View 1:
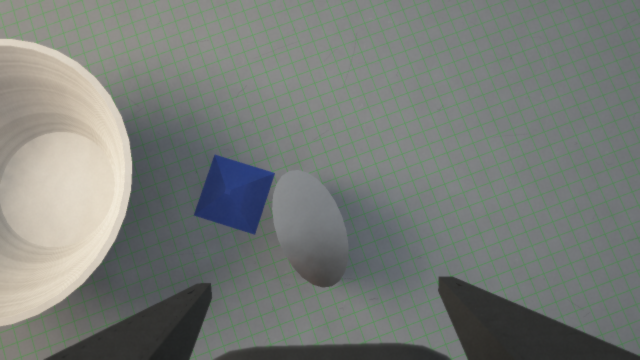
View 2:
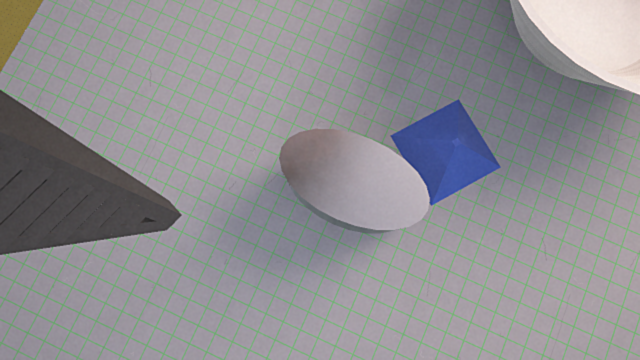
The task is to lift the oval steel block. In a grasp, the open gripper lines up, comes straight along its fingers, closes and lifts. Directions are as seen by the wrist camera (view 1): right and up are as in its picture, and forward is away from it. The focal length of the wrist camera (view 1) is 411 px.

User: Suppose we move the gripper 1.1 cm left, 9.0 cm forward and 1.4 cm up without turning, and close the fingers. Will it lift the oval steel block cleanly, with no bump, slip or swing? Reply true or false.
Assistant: true
